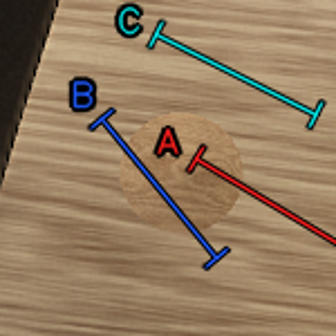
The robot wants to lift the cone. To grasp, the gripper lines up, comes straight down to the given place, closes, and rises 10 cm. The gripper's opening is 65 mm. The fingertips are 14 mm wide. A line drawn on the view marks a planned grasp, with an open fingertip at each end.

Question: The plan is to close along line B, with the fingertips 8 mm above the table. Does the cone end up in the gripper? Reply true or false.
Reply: false
